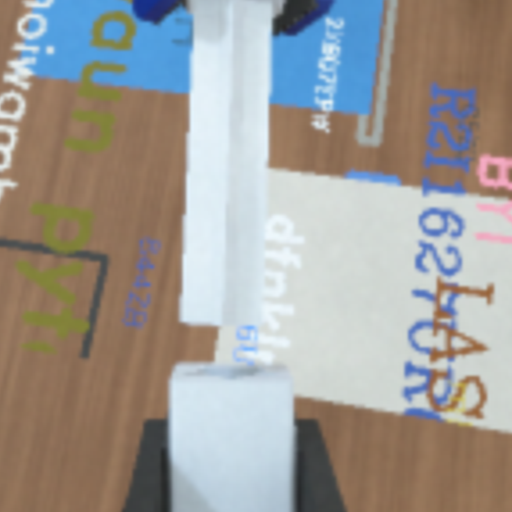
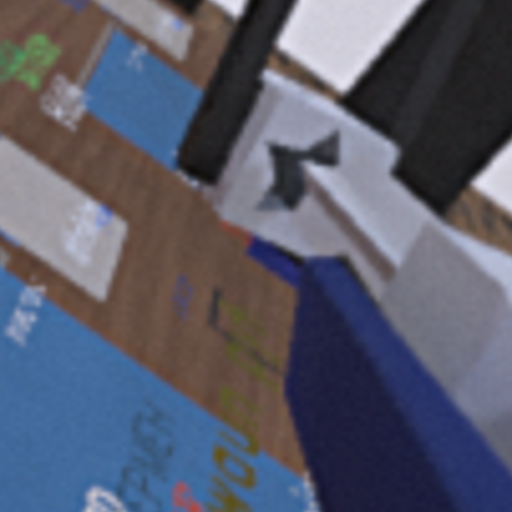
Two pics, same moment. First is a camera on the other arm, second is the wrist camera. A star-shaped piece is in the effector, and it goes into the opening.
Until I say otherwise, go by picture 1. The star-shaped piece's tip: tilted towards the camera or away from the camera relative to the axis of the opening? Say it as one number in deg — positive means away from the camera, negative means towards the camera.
-1
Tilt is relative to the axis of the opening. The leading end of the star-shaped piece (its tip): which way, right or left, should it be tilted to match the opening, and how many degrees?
Right, 2°
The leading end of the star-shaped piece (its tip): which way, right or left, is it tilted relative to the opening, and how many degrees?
Left, 2°
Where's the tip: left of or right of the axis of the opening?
left
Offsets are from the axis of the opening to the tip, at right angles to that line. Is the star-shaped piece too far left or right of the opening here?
left
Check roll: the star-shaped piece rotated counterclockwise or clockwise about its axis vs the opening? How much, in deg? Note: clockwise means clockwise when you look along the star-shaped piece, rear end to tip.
0 degrees
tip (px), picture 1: [221, 323]
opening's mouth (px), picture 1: [231, 371]
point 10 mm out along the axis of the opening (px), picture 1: [231, 312]
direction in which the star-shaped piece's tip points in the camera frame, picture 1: [-0.04, 0.98, -0.19]
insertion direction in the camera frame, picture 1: [0.00, 0.99, -0.17]
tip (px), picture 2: [336, 195]
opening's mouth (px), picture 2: [308, 182]
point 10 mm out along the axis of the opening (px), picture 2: [326, 199]
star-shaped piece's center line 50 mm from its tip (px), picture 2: [437, 306]
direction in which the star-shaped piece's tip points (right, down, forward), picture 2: [0.04, -0.27, 0.96]
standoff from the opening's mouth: 8.2 mm
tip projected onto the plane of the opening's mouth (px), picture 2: [321, 182]
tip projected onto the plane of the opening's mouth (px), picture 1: [221, 372]
